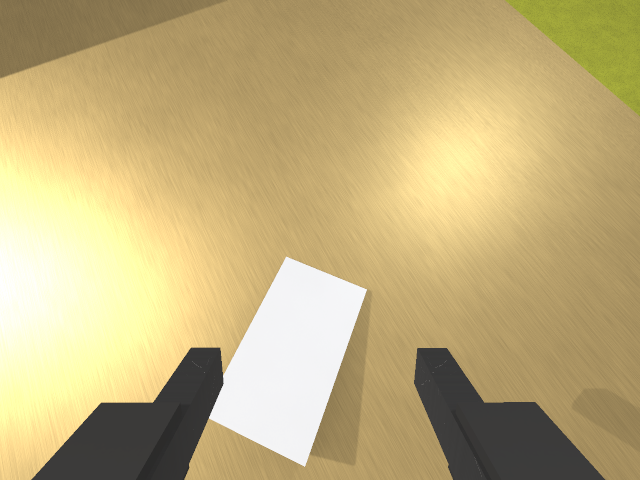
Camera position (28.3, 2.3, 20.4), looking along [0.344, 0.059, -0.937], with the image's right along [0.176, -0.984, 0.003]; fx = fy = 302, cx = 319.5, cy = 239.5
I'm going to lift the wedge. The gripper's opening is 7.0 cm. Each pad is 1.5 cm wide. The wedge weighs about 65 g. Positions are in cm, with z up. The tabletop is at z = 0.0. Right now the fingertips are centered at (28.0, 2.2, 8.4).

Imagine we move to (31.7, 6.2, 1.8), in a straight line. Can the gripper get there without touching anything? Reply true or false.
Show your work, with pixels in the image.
Path of the gripper's tip: (318, 362) to (265, 283)
Height above the table: 8.4 cm to 1.8 cm
Nothing is in the way.
Answer: true

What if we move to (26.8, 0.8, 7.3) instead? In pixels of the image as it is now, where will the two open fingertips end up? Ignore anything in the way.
(259, 401) and (440, 401)
